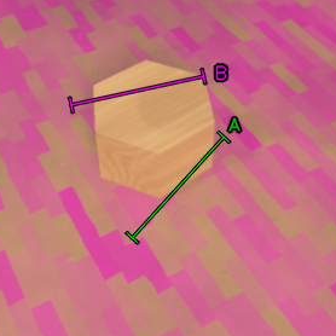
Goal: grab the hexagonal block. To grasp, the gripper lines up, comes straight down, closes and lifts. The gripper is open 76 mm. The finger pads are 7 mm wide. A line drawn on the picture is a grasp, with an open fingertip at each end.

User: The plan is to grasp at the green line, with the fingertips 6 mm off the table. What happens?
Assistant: It slips out as the fingers close.
